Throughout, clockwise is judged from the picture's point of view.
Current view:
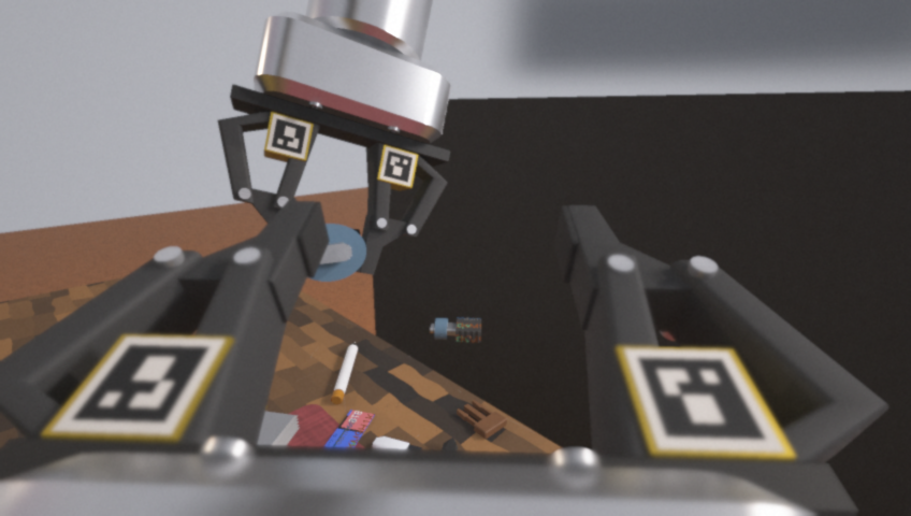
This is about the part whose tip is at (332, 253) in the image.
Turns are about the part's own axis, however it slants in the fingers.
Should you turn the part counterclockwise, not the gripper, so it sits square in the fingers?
No
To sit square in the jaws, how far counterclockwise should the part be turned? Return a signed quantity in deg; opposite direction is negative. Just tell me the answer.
-17
